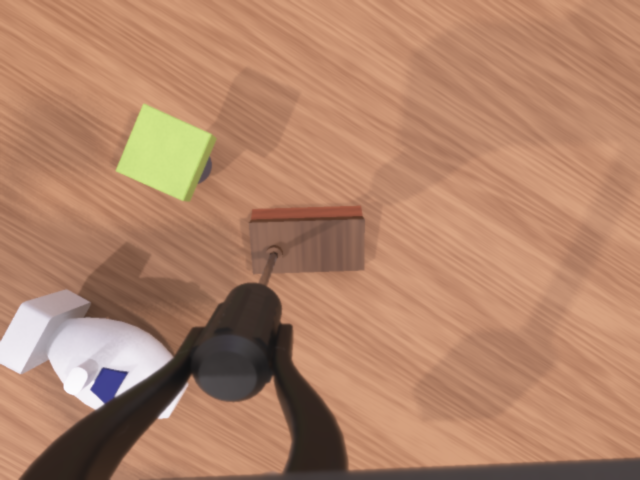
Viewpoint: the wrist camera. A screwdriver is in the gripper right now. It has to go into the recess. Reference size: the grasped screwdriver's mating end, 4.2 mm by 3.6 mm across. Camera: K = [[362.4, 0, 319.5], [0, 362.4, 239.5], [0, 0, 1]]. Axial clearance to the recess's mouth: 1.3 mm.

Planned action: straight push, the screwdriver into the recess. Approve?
Yes. It's lined up and straight, so guide it straight in.
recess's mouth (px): (273, 255)
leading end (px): (273, 256)
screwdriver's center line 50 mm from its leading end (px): (258, 296)
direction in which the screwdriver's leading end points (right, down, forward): [0.00, -0.28, 0.96]
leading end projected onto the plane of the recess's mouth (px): (273, 255)
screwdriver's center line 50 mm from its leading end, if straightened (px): (261, 295)
